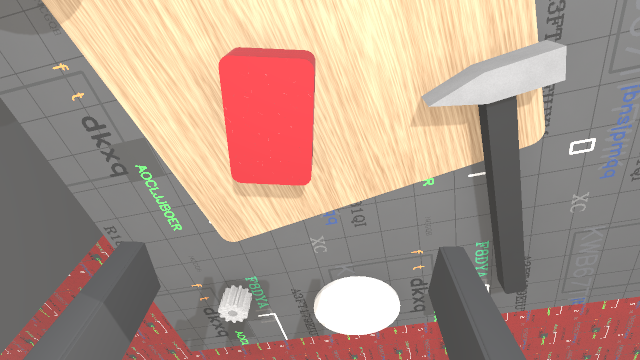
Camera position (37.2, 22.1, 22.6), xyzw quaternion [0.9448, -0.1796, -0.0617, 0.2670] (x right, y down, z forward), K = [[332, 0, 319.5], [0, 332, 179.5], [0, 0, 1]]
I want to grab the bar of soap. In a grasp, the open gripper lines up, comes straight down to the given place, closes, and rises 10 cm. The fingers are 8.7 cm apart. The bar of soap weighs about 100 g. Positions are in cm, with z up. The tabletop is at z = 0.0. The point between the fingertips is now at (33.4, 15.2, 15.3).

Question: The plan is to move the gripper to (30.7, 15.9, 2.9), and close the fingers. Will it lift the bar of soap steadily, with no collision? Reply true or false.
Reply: false

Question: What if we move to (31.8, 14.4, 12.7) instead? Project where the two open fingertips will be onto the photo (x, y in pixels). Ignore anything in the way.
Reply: (162, 241) and (379, 244)

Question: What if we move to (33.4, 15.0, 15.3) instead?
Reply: (158, 270) and (434, 275)

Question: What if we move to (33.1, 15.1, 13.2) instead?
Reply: (175, 229) and (412, 232)

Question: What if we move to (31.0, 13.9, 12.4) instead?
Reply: (157, 249) and (364, 253)

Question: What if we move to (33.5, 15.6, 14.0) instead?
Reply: (166, 230) and (424, 234)

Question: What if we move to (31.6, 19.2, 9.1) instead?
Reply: (126, 105) and (331, 107)

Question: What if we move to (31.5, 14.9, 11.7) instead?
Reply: (159, 218) and (366, 221)
